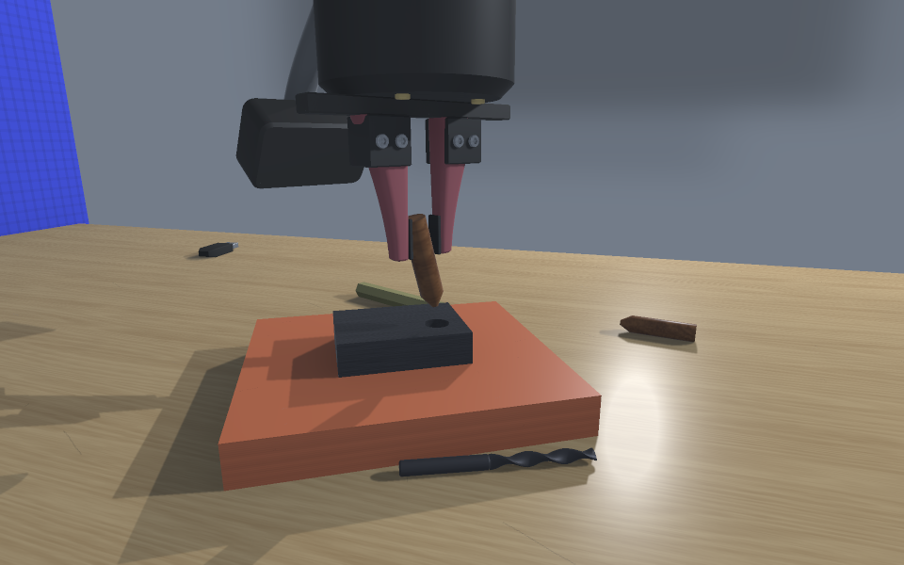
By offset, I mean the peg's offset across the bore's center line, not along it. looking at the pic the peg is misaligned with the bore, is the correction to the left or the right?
to the right

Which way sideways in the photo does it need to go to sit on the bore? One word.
right

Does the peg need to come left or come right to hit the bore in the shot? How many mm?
Right, 0.7 mm

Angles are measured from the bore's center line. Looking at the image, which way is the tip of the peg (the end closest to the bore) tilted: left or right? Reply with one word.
right

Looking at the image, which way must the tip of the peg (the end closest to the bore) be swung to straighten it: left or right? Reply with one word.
left

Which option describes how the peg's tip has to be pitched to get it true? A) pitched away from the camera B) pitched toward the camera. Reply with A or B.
B

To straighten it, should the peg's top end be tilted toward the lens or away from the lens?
Away from the lens, 10 degrees.

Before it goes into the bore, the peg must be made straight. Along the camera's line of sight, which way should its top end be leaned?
Away from the camera
